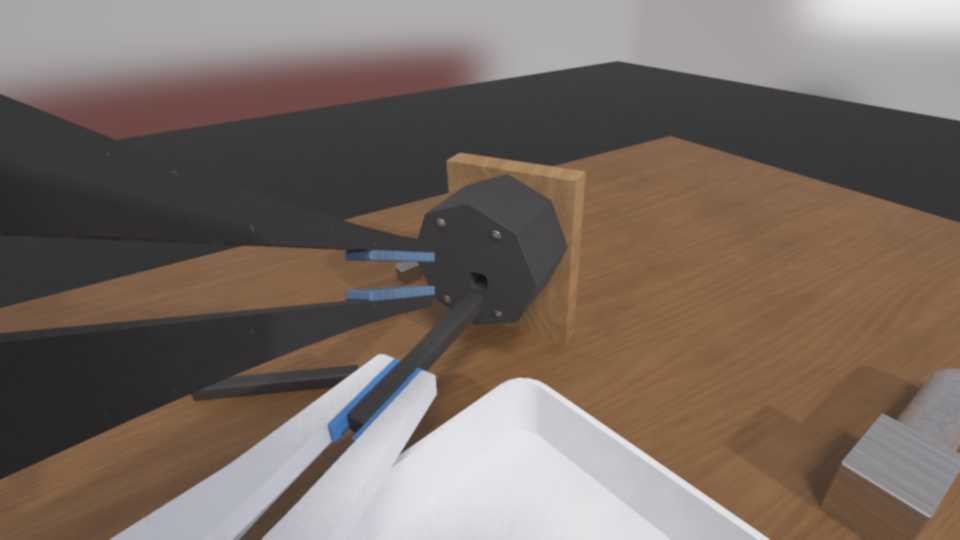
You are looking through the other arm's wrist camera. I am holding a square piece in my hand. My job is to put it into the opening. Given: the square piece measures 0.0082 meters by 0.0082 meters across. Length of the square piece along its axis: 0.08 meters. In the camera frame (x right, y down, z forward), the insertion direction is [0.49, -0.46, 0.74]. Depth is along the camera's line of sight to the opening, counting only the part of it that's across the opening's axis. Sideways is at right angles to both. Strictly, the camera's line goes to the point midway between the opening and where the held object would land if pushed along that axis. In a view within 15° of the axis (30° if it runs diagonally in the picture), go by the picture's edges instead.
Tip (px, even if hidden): x=476, y=300
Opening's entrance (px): x=478, y=281
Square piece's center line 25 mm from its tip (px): x=446, y=331

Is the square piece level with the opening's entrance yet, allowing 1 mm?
No
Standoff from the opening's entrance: 9 mm
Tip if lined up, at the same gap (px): x=468, y=291
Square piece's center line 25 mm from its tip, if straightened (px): x=446, y=331
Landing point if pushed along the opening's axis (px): x=486, y=289

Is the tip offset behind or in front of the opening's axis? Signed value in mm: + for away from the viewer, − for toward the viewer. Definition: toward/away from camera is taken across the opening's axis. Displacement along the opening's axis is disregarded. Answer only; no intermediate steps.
0

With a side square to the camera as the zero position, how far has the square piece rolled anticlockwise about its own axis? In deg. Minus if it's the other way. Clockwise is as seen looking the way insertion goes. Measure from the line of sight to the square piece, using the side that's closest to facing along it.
35

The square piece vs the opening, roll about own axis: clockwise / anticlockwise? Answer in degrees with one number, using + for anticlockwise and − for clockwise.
-2
